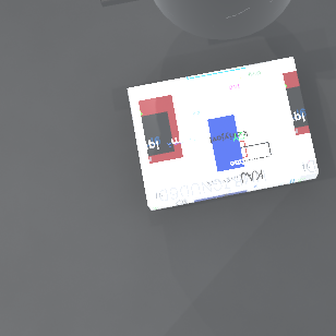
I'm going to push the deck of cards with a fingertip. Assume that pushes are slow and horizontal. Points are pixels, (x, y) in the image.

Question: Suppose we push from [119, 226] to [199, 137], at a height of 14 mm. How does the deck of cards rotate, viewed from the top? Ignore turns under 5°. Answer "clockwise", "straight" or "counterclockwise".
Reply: straight
